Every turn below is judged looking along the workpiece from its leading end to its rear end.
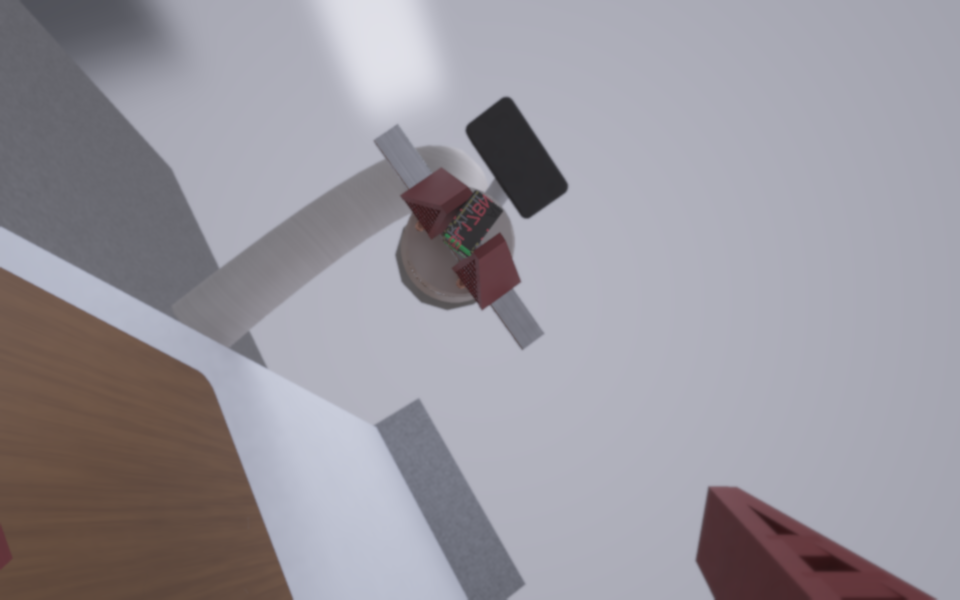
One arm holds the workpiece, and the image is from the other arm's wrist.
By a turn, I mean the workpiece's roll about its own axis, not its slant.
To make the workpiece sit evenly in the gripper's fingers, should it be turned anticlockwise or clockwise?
clockwise
